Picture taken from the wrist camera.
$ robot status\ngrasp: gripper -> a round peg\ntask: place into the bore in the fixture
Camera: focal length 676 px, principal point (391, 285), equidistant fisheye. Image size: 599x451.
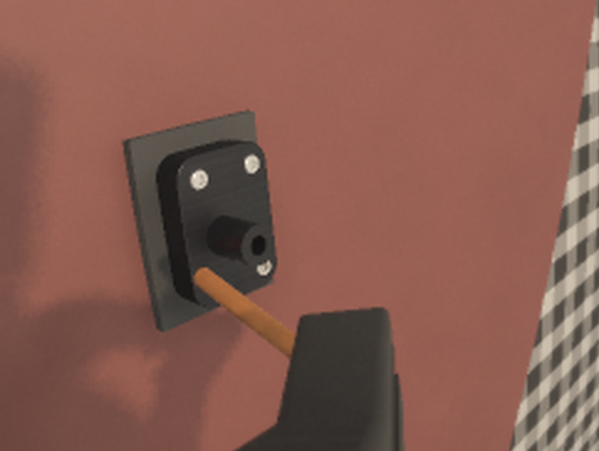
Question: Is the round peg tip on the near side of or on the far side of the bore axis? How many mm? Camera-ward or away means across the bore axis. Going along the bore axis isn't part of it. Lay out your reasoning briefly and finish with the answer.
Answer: Tip at (202, 276), bore at (258, 245)
Gap along the axis ≈ 7.5 mm
Pushed straight in, it lands at (181, 269)
Its miss has a component of 66.1 px to the near side
Scale that way ≈ 3.6 px/mm
Offset = 66.1 / 3.6 = 18.4 mm
Final answer: 18.4 mm to the near side

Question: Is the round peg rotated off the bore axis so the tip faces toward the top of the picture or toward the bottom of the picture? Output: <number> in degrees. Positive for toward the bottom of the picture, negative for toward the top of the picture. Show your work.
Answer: Tip at (202, 276)
20 mm back along its center line: (260, 322)
If it were straight, that would be at (266, 300)
The difference has a component of 22.7 px toward the bottom of the picture
At about 5.62 px/mm, that's 22.7 / 5.62 = 4.0 mm
Its rear end leans asin(4.0 / 20) = 12° that way, so its tip points toward the top of the picture
Final answer: -12
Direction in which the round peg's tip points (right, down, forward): [-0.71, -0.41, 0.57]
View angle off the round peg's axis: 41 degrees
